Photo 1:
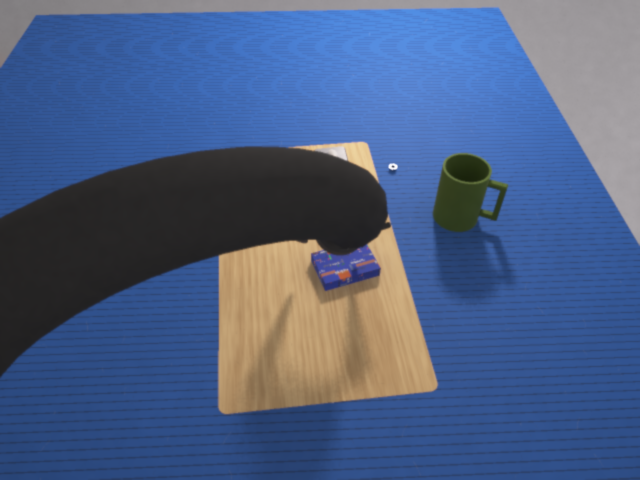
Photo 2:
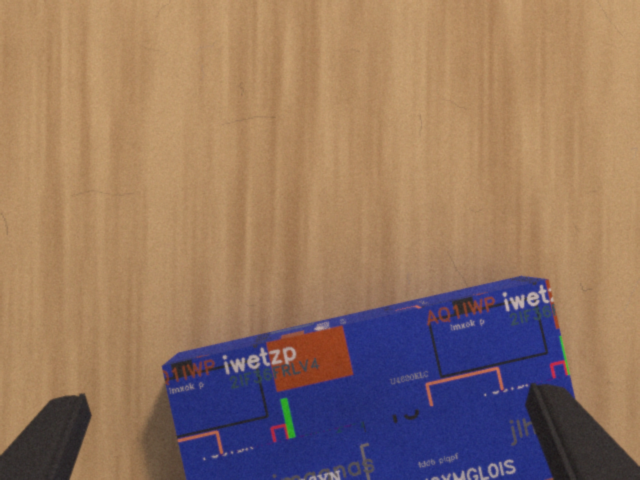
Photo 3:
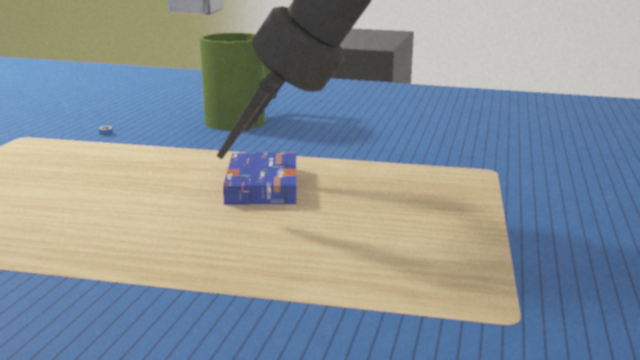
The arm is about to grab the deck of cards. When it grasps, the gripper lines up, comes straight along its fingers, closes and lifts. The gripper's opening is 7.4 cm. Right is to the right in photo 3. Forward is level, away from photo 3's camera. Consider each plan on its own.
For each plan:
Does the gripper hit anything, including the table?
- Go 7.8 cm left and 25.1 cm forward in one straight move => Yes.
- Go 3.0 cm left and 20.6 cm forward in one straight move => Yes.
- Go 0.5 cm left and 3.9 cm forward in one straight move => No.
